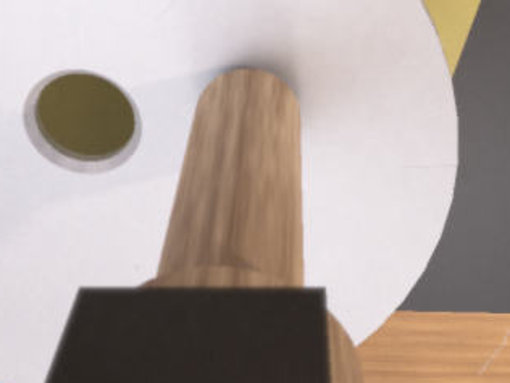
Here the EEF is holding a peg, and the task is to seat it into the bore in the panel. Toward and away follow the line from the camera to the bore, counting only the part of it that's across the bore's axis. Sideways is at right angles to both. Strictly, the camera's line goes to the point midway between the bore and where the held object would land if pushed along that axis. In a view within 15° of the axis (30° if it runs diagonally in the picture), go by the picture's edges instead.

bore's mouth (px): (82, 122)
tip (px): (247, 117)
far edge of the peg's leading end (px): (230, 162)
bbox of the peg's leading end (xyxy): [195, 69, 300, 165]
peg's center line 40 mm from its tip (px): (233, 255)
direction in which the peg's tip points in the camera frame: [0.00, -0.29, 0.96]
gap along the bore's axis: 0.0037 m
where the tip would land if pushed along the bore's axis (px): (250, 106)
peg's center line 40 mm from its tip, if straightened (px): (213, 281)
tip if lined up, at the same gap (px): (76, 134)

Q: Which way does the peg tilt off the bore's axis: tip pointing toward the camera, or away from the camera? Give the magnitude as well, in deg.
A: away, 6.6 degrees

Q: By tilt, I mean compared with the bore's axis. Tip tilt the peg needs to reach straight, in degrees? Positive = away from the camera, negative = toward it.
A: -6.6°

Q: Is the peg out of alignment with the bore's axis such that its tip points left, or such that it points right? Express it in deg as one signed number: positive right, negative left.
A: -1.4

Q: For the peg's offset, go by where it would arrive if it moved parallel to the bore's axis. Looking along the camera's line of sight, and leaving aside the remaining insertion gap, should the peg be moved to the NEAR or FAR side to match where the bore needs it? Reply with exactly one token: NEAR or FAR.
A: FAR

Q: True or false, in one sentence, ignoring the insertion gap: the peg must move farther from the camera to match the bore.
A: True, it must move farther from the camera.
